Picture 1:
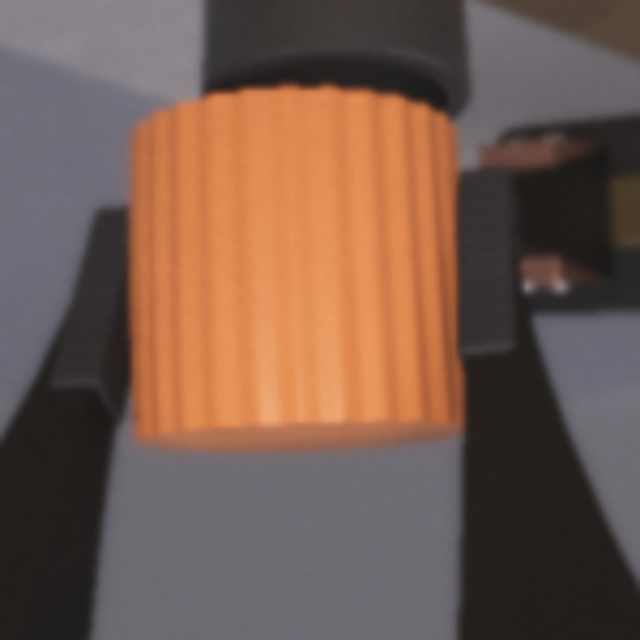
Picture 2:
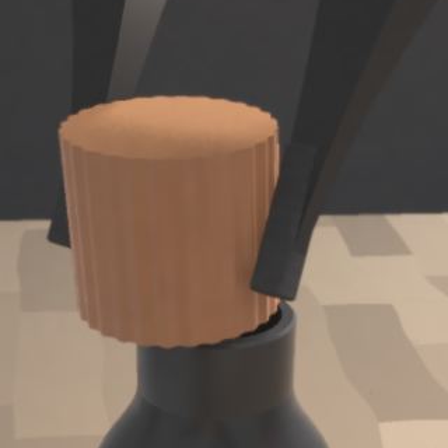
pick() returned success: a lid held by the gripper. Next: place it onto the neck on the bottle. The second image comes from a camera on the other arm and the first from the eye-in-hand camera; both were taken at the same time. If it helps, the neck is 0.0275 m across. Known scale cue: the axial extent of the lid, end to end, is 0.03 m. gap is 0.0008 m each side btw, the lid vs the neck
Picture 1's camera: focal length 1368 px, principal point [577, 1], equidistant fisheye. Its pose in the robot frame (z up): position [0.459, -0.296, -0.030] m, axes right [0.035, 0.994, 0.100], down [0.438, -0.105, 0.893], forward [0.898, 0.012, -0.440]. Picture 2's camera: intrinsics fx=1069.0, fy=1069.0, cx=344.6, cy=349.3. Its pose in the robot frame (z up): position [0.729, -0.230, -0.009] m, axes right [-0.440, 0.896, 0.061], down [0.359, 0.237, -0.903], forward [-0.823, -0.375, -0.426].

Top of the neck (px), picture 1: [336, 105]
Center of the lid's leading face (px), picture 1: [294, 142]
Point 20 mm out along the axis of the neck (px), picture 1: [344, 298]
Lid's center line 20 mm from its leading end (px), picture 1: [301, 334]
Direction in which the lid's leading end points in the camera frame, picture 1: [-0.09, -0.92, 0.38]
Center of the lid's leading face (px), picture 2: [179, 300]
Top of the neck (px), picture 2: [216, 312]
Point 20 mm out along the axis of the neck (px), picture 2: [218, 200]
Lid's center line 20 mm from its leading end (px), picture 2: [173, 188]
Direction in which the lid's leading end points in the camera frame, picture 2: [-0.02, 0.88, 0.48]
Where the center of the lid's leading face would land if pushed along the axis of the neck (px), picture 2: [179, 311]
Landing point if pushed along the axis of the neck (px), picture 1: [293, 123]
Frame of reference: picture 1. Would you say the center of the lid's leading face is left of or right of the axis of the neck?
Left
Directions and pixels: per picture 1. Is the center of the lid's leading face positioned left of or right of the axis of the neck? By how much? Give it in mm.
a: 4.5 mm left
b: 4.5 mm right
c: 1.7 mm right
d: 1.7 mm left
a
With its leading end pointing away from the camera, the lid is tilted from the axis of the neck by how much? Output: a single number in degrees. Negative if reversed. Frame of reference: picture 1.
-4
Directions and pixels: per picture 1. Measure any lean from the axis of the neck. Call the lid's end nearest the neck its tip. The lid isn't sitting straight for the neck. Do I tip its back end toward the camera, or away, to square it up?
Toward
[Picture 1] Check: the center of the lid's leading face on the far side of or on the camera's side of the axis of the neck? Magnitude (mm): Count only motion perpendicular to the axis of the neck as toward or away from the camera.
4.5 mm to the far side
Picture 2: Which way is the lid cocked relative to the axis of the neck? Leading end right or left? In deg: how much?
2° right
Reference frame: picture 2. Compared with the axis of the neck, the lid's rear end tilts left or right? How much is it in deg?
2° left
